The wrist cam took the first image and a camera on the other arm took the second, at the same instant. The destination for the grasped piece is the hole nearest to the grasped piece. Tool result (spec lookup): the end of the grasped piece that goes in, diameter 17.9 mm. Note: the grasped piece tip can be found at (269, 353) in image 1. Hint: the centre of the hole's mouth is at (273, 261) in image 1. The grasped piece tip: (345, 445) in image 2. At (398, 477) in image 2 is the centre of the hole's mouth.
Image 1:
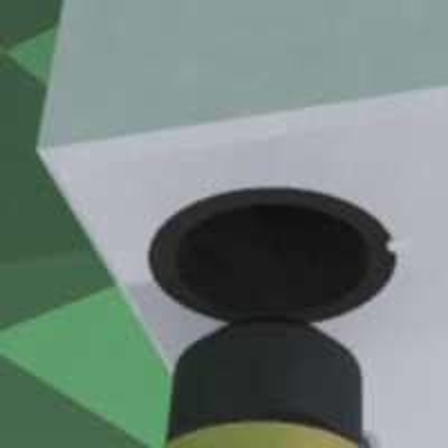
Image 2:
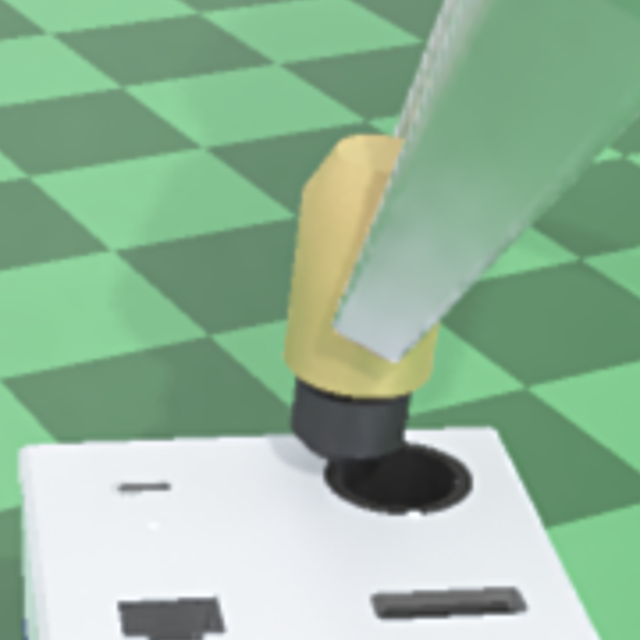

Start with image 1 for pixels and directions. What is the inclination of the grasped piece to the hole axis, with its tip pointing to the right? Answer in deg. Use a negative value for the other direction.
1
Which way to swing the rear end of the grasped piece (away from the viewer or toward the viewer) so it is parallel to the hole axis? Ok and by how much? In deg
Away, 4°
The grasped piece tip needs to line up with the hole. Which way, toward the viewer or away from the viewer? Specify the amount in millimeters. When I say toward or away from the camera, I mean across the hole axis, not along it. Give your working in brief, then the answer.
Image 1: tip at (269, 353), hole at (273, 261)
Image 2: tip at (345, 445), hole at (398, 477)
Let g be the gap along the axis, d the offset away from image 1's camera, and s the offset to the right in image 1
s ≈ -0.1 mm
In image 1 it looks 8.7 mm out along the axis: 0.84 g + 0.55 d = 8.7
In image 2 it looks -8.6 mm across the axis (right is positive): -1.0 d - 0.02 s = -8.6
Solving: g = 4.7 mm, d = 8.6 mm
Answer: Toward, 8.6 mm
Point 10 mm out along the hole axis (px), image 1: (270, 356)
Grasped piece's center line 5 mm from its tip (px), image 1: (266, 400)
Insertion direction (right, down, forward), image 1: [-0.05, -0.68, 0.73]
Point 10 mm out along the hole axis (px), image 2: (403, 420)
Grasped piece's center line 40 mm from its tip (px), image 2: (380, 197)
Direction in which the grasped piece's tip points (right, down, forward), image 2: [-0.10, 0.80, 0.59]
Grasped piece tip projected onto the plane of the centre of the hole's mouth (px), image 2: (343, 472)
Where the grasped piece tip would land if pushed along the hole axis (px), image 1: (270, 310)
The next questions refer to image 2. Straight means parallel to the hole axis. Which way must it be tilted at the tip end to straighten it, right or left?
right
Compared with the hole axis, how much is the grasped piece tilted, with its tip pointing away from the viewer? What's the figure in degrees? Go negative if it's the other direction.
-1
